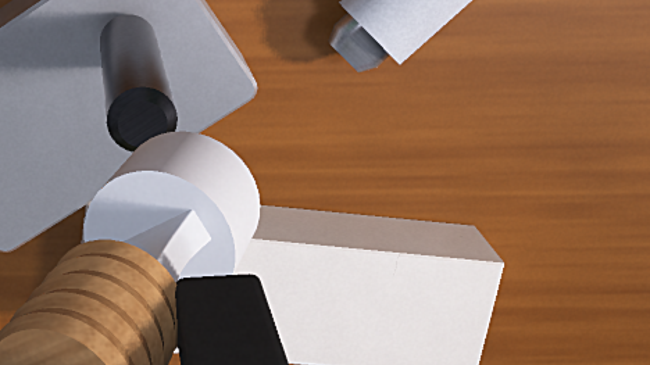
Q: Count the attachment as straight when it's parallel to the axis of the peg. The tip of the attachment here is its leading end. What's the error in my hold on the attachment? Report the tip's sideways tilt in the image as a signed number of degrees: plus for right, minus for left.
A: 21°
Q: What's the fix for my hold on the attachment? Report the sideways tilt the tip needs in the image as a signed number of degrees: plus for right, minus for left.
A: -21°
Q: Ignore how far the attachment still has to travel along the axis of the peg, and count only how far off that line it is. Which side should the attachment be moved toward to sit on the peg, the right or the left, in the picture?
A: left
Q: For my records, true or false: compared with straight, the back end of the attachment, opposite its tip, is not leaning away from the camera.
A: True
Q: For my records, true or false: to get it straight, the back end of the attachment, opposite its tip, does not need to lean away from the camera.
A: False
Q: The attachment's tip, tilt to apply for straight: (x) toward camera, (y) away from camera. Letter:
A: x
